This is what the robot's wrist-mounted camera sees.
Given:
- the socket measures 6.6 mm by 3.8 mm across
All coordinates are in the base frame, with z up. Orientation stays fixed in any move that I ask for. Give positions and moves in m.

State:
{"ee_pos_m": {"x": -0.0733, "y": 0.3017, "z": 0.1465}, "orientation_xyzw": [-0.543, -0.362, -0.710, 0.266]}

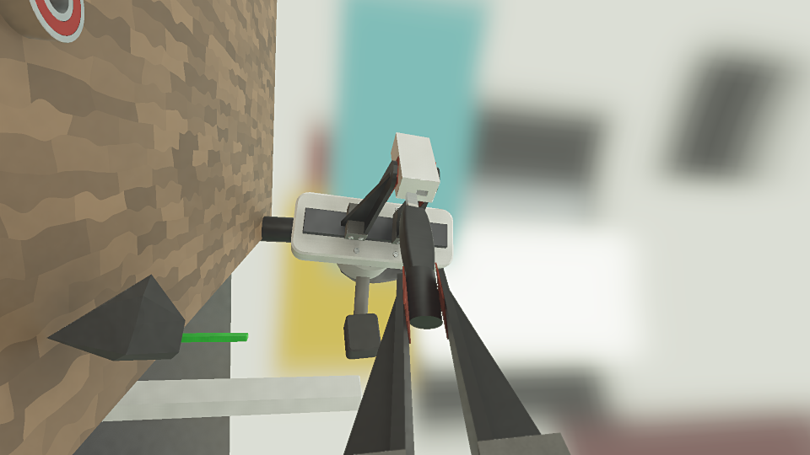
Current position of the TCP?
{"x": -0.0733, "y": 0.3017, "z": 0.1465}
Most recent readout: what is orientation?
[-0.543, -0.362, -0.710, 0.266]
